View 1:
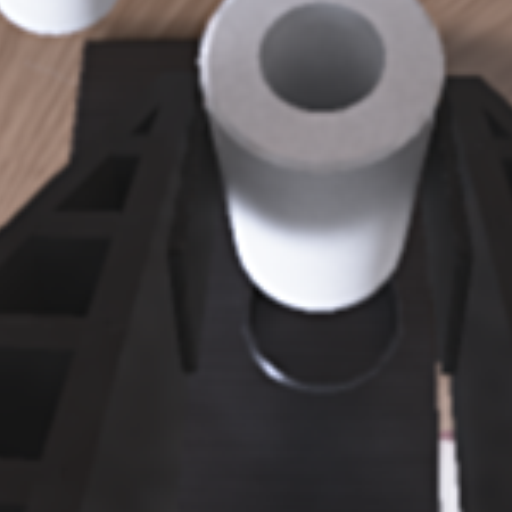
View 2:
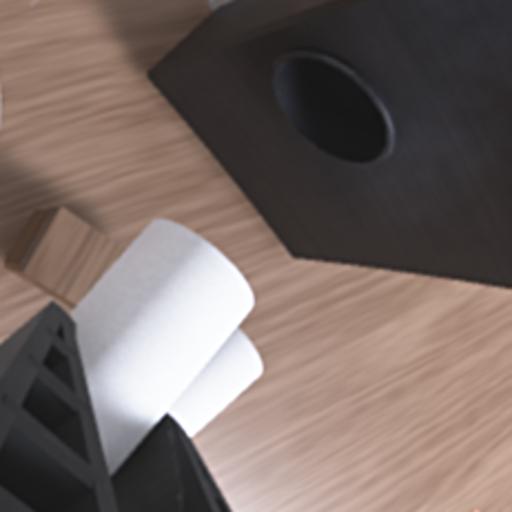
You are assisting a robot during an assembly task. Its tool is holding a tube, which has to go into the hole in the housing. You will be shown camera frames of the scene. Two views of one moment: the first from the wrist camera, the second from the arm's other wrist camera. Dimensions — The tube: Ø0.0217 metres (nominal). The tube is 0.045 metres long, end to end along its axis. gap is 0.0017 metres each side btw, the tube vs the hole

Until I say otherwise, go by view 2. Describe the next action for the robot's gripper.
It's lined up and straight, so guide it straight in.
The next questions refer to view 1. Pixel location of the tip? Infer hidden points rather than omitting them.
(320, 228)
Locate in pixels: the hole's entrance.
(323, 310)
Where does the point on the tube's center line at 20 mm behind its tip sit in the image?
(320, 168)
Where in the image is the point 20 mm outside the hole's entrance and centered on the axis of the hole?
(324, 274)
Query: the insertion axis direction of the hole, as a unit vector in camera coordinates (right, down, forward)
[-0.01, 0.41, 0.91]
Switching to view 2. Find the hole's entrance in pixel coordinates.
(328, 112)
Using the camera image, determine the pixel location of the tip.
(200, 265)
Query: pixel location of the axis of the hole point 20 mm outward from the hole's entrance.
(269, 180)
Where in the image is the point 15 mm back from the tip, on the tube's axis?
(143, 332)
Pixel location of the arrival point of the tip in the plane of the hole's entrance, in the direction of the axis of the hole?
(330, 114)
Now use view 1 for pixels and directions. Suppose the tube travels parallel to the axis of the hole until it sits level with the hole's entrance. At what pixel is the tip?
(319, 310)
